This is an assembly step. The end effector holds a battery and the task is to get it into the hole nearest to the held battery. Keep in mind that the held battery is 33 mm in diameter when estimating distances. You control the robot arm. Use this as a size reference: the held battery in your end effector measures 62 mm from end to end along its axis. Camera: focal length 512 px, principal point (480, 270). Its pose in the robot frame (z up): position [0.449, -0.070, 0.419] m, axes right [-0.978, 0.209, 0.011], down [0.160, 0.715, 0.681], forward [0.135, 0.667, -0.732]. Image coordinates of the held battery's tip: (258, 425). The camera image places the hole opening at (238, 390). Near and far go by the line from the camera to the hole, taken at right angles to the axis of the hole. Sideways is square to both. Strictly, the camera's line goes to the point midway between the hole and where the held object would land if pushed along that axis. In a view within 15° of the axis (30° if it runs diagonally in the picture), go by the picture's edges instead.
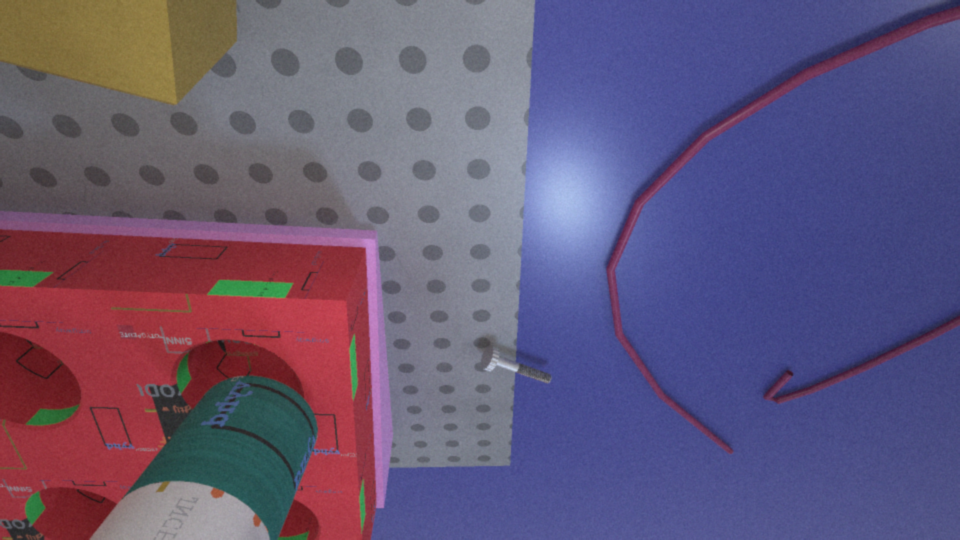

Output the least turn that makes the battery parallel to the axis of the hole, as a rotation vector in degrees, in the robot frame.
[-7, 1, 0]
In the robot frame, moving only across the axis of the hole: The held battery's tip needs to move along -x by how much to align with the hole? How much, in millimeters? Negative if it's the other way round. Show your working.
Move right ≈ -8.9 mm, along [-0.73, 0.67, 0.11]
Move farther from the camera ≈ -4.0 mm, along [0.68, 0.71, 0.21]
x: -8.9 × -0.73 + -4.0 × 0.68 = 3.8 mm
Answer: -3.8
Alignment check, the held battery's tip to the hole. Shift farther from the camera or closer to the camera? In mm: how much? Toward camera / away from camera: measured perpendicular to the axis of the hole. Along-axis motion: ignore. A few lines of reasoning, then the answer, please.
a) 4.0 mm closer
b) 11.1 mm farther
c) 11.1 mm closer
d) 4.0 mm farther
Tip at (258, 425), hole at (238, 390)
Gap along the axis ≈ 5.2 mm
Pushed straight in, it lands at (264, 411)
Its miss has a component of 10.3 px farther from the camera
Scale that way ≈ 2.58 px/mm
Offset = 10.3 / 2.58 = 4.0 mm
Answer: a
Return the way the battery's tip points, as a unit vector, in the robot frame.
[0.09, 0.35, -0.93]
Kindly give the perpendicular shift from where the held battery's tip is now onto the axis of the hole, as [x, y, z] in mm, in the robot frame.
[3.8, -8.8, -1.8]
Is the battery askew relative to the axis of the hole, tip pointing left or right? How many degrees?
right, 4°
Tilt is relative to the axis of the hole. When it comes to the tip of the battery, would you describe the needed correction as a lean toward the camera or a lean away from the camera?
Toward
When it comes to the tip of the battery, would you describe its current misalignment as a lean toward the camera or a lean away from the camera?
Away
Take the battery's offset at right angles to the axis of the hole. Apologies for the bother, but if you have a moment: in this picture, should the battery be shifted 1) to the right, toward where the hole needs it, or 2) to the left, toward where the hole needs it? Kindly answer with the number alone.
2
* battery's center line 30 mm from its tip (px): (207, 512)
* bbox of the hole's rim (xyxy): [174, 342, 300, 434]
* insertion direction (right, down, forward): [-0.03, -0.49, 0.87]
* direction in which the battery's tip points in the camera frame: [-0.02, -0.37, 0.93]
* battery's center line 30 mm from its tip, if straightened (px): (212, 524)
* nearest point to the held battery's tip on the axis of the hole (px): (231, 404)
